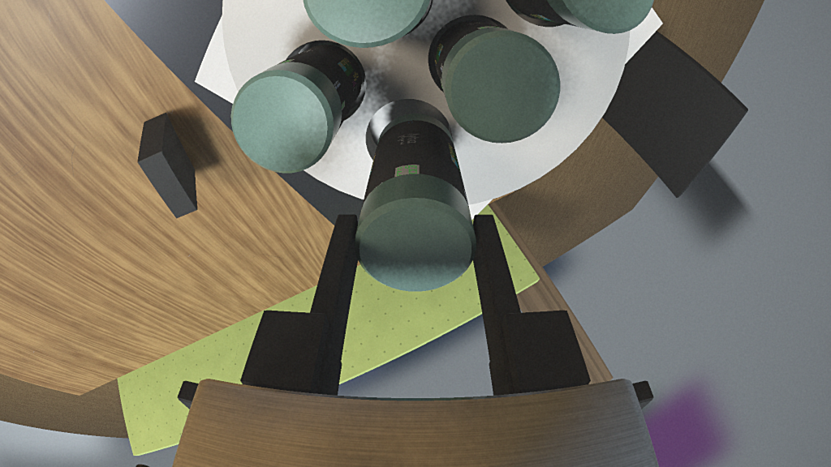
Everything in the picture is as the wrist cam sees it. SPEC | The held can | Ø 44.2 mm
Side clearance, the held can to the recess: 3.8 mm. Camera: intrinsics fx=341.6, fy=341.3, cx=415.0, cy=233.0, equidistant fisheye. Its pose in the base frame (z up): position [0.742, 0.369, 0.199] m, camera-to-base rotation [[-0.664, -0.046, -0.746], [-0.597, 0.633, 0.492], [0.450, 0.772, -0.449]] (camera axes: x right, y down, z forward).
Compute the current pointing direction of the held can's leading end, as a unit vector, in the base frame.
[-0.56, 0.00, -0.83]

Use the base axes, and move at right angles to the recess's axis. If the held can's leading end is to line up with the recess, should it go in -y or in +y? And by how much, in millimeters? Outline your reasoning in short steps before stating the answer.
Move right ≈ -4.0 mm, along [-0.68, -0.58, 0.46]
Move away from the camera ≈ -2.4 mm, along [-0.48, 0.82, 0.32]
y: -4.0 × -0.58 + -2.4 × 0.82 = 0.4 mm
So: +y, 0.4 mm

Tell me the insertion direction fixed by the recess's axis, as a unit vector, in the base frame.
[-0.56, 0.00, -0.83]

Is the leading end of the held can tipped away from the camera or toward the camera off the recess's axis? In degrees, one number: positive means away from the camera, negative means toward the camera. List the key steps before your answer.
If it were straight, the held can would be seen about 24° from end-on
It's seen about 24° from end-on
Its rear end leans 24 - 24 = 0°
So: 0

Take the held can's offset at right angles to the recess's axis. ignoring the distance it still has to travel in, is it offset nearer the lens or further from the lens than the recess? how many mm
further from the lens, 2.4 mm

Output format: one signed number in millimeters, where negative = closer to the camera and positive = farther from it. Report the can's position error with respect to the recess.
2.4
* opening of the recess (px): (408, 140)
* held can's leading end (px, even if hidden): (415, 148)
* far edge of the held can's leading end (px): (414, 178)
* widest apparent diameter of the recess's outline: 87 px
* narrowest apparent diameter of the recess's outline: 79 px
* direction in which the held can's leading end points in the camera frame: [0.00, -0.61, 0.79]
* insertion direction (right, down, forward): [0.00, -0.61, 0.79]
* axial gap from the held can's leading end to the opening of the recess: 6.0 mm
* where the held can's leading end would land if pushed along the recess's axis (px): (415, 144)
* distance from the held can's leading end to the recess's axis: 4.7 mm
